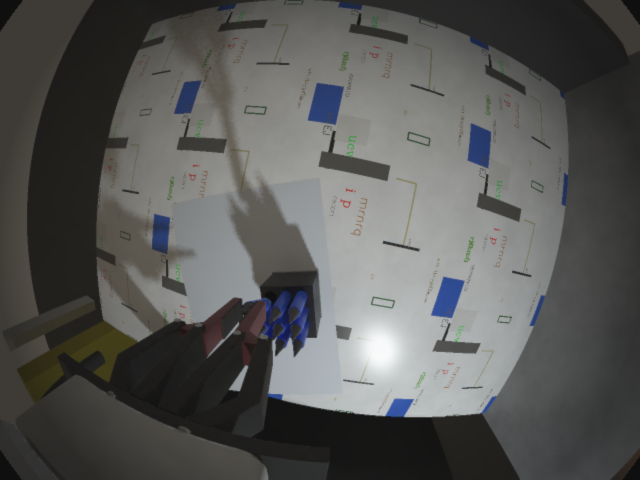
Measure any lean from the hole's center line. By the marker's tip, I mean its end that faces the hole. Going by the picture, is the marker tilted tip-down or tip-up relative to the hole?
tip-down

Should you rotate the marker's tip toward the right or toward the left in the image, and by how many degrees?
Toward the right, 10°

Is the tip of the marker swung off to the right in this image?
No.

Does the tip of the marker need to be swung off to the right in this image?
Yes.

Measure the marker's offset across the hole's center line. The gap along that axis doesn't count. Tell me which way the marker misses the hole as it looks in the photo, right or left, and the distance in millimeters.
Right, 5 millimeters

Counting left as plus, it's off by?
-5 mm

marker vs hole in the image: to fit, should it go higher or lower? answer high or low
low

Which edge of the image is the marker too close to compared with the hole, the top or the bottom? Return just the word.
top
